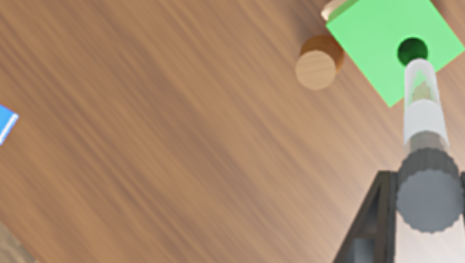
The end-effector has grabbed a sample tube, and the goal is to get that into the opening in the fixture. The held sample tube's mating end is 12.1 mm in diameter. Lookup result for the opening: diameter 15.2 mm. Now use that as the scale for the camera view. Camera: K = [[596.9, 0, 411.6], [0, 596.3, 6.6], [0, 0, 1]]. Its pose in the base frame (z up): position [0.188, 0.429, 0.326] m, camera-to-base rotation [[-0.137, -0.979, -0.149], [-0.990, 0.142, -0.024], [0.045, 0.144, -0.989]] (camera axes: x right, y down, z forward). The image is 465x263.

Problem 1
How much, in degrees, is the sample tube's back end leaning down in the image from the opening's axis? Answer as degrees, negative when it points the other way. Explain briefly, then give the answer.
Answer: Tip at (419, 73)
50 mm back along its center line: (423, 114)
If it were straight, that would be at (441, 104)
The difference has a component of 9.2 px down in the image
At about 3.1 px/mm, that's 9.2 / 3.1 = 3.0 mm
Its back end leans asin(3.0 / 50) = 3° that way, so its tip points up in the image
Answer: 3
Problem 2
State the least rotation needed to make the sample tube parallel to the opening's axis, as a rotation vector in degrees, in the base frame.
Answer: [7, 2, 0]
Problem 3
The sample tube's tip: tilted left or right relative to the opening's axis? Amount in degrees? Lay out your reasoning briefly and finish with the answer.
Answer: Tip at (419, 73)
50 mm back along its center line: (423, 114)
If it were straight, that would be at (441, 104)
The difference has a component of 17.5 px left
At about 3.13 px/mm, that's 17.5 / 3.13 = 5.6 mm
Its back end leans asin(5.6 / 50) = 6° that way, so its tip points right
Answer: right, 6°
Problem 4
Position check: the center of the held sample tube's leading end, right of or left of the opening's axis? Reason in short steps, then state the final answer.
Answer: Tip at (419, 73), opening at (412, 52)
Gap along the axis ≈ 44.7 mm
Pushed straight in, it lands at (407, 54)
Its miss has a component of 5.7 px left
Scale that way ≈ 2.1 px/mm
Offset = 5.7 / 2.1 = 2.7 mm
Answer: left
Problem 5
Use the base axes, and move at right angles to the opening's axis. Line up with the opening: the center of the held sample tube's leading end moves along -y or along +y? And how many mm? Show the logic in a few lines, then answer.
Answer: Move right ≈ 2.7 mm, along [-0.14, -0.99, -0.08]
Move down in the image ≈ -1.1 mm, along [-0.99, 0.14, 0.06]
y: 2.7 × -0.99 + -1.1 × 0.14 = -2.8 mm
Answer: -y, 2.8 mm
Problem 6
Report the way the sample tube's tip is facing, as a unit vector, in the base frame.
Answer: [0.00, -0.04, -1.00]
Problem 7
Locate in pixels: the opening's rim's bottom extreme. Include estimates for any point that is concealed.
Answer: (412, 68)
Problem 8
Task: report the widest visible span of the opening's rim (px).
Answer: 32 px
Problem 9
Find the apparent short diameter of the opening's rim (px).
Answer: 31 px
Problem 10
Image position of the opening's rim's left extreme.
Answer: (396, 52)
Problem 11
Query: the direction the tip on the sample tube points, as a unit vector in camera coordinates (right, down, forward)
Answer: [-0.01, -0.15, 0.99]
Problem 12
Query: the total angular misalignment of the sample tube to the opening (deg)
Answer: 7°
